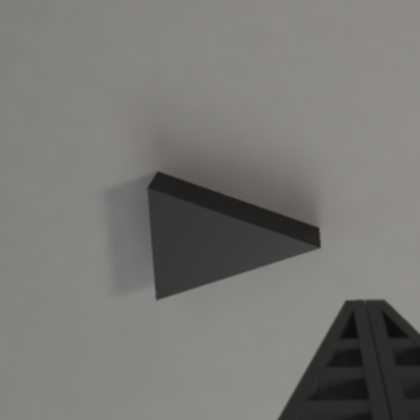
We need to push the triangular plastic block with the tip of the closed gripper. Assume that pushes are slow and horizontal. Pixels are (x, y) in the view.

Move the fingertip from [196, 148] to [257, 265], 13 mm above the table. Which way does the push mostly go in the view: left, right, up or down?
down

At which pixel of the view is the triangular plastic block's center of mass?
[211, 236]

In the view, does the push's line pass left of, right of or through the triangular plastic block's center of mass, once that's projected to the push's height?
Right of it

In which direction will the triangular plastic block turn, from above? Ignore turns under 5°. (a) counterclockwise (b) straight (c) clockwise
c
